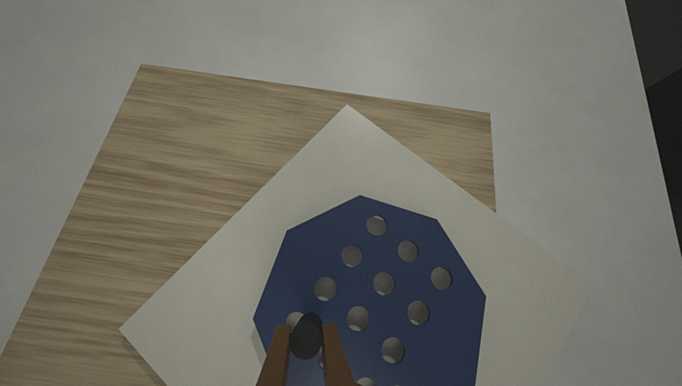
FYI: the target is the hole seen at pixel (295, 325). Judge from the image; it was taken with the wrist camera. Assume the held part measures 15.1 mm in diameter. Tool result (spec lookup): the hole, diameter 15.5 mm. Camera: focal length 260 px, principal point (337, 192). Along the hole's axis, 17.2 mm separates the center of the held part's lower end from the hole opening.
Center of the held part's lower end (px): (310, 326)
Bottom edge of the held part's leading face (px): (309, 340)
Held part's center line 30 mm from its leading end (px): (306, 337)
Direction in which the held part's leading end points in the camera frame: [-0.04, 0.32, 0.95]
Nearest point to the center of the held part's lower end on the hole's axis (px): (292, 329)
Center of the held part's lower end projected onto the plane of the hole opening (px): (311, 321)

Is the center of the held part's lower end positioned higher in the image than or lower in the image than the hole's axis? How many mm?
Higher, 1.7 mm

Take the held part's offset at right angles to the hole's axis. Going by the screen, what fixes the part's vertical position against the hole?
Bring it lower
